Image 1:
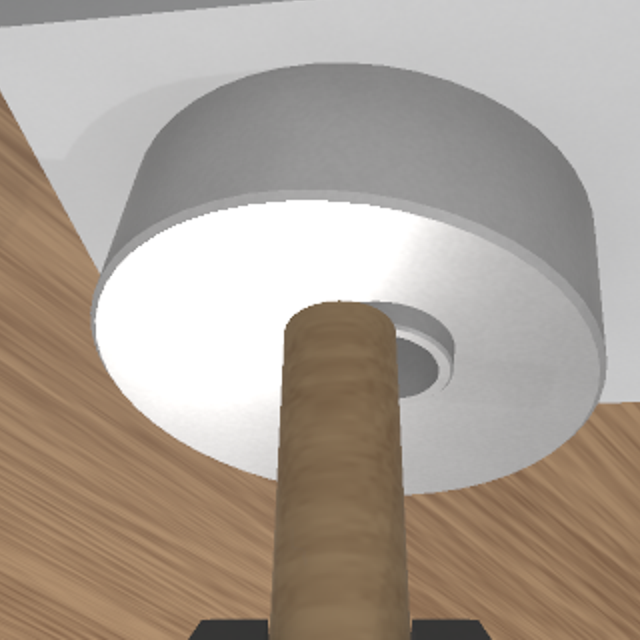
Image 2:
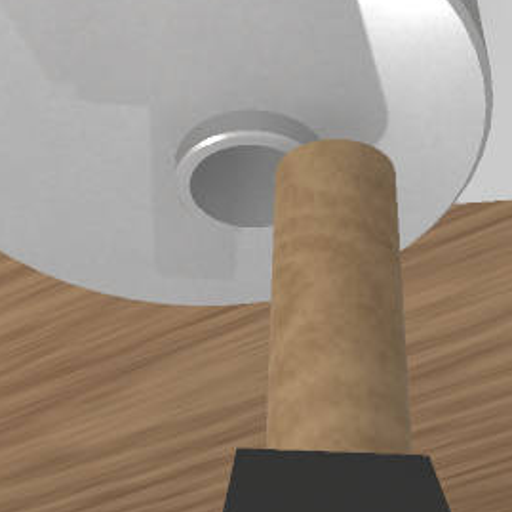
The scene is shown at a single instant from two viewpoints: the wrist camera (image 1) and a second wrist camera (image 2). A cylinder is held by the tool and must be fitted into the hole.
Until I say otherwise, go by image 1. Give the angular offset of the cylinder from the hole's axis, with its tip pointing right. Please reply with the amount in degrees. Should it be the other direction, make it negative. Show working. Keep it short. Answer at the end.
Tip at (339,334)
30 mm back along its center line: (339,597)
If it were straight, that would be at (304,596)
The difference has a component of 35.8 px right
At about 10.62 px/mm, that's 35.8 / 10.62 = 3.4 mm
Its back end leans asin(3.4 / 30) = 7° that way, so its tip points left
Answer: -7

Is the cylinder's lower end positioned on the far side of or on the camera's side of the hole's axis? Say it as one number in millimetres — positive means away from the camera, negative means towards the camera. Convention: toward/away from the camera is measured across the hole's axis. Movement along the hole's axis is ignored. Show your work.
Image 1: tip at (339,334), hole at (382,367)
Image 2: tip at (335,175), hole at (251,187)
Let g be the gap along the axis, d the offset away from image 1's camera, and s the offset to the right in image 1
s ≈ -5.5 mm
In image 1 it looks -3.2 mm out along the axis: 0.83 g + 0.56 d + 0.01 s = -3.2
In image 2 it looks 9.0 mm across the axis (right is positive): -1.0 d - 0.07 s = 9.0
Solving: g = 2.0 mm, d = -8.6 mm
Answer: -8.6
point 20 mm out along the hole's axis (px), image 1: (367,523)
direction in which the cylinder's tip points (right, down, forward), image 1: [0.00, -0.70, 0.71]
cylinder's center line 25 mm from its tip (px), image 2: (338,404)
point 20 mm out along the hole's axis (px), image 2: (243,346)
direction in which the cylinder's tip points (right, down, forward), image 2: [0.00, -0.70, 0.71]
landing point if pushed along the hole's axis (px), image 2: (335,161)
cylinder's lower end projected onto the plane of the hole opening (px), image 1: (341,320)

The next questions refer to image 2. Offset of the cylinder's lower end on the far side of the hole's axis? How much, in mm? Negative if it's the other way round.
-4.4

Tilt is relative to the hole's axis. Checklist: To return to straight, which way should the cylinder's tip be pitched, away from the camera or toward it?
The tip should be pitched 6° away from the camera.

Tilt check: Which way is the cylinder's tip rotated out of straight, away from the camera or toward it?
The tip is rotated 6° toward the camera.
